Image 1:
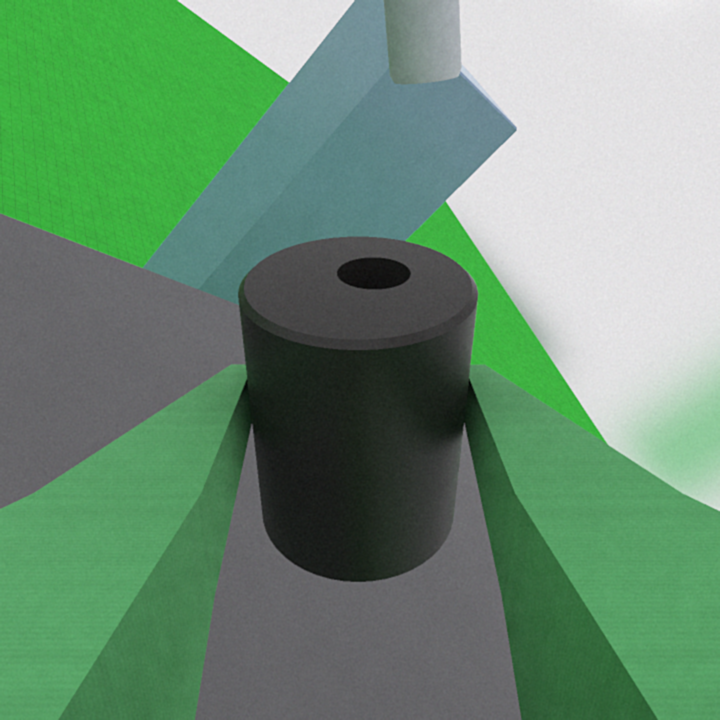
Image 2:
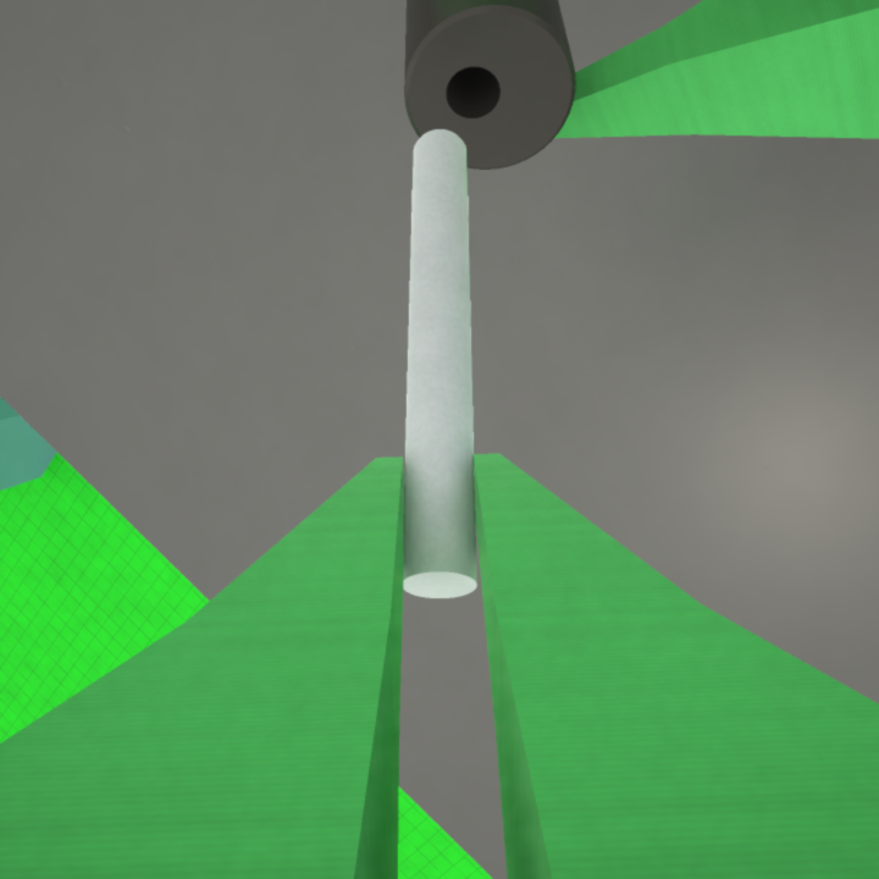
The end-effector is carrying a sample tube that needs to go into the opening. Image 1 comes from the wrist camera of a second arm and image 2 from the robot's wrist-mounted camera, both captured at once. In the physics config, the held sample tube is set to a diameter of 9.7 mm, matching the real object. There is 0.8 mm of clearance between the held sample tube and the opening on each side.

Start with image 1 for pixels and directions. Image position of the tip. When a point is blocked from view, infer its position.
(426, 79)

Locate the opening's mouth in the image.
(373, 272)

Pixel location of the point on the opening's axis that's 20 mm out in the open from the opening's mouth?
(375, 137)

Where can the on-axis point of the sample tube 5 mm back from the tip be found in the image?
(423, 38)

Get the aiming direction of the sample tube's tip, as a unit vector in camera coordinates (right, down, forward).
[0.11, 0.88, 0.47]

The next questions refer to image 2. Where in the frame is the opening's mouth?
(473, 93)

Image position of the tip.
(440, 149)

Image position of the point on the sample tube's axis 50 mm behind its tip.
(439, 376)

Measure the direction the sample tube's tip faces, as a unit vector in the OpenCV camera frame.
[0.00, -0.86, 0.51]

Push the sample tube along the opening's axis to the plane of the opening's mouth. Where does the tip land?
(438, 75)

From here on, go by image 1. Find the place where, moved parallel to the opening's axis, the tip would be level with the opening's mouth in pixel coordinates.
(416, 260)

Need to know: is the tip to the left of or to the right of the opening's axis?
Right

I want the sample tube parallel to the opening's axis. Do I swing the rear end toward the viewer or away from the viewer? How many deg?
Toward, 4°

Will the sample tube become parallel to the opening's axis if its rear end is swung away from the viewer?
No

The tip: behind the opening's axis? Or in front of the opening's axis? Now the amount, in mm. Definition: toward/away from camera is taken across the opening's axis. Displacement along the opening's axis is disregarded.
Behind, 4.8 mm

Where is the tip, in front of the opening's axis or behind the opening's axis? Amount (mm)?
Behind, 4.8 mm

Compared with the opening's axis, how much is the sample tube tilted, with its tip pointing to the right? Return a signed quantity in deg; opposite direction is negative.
7

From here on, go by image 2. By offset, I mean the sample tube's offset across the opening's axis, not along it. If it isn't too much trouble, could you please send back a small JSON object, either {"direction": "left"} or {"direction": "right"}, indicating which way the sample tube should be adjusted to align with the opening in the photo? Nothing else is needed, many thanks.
{"direction": "right"}

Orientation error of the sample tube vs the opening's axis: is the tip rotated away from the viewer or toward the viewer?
Toward

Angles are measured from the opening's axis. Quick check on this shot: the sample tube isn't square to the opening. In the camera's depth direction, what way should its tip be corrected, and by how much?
Away from the camera, 8°
